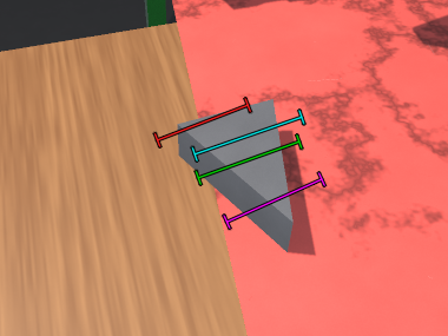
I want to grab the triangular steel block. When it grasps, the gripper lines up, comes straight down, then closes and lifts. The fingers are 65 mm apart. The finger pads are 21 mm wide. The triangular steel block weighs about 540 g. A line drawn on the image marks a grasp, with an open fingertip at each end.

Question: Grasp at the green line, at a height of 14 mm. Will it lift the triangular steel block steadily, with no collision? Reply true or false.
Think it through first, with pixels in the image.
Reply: Open fingertips: [198, 177] and [299, 141]
Way in: clear.
The fingers overlap it by 12 mm from their tips.
Width at the pads: 47 mm
Once gripped, the pads press on it about 20° from head-on.
Weight: about 540 g
Center of mass: [244, 160], 2 mm horizontally from the middle of where it's gripped
The pads can hold that.
Answer: true
